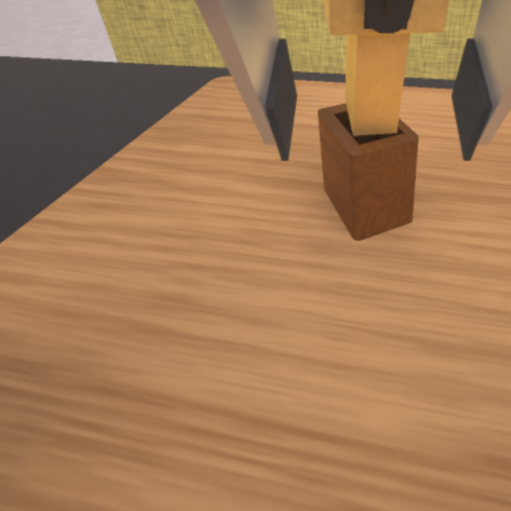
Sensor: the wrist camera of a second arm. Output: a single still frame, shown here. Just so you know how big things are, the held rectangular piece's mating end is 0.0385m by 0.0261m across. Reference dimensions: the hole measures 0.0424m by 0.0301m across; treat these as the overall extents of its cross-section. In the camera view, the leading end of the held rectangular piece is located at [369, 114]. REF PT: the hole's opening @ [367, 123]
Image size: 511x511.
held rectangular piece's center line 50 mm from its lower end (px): [374, 41]
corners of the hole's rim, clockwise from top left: [333, 113], [373, 104], [404, 133], [359, 145]
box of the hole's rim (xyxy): [333, 104, 404, 145]
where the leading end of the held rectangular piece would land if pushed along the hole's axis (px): [369, 122]
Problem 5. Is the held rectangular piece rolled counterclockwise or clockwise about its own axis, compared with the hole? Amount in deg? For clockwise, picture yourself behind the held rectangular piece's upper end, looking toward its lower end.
clockwise, 15.3 deg
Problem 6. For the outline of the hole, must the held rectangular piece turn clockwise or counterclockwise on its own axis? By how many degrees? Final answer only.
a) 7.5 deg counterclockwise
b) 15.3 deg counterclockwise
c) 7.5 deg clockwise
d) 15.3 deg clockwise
b
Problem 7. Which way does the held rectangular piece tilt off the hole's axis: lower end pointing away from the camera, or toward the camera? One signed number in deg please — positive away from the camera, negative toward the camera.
8.2
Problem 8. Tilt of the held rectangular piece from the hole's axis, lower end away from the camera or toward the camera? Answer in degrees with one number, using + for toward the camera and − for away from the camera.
-8.2
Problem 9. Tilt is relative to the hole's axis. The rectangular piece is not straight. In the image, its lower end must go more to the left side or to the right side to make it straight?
right
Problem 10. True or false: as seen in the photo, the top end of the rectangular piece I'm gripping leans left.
False
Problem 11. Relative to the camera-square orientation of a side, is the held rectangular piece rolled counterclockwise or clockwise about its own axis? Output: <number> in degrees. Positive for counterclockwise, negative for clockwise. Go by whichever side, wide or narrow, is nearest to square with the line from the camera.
12.3
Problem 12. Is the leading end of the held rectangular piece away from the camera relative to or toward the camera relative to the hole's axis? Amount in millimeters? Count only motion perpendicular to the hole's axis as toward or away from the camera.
away, 0.7 mm
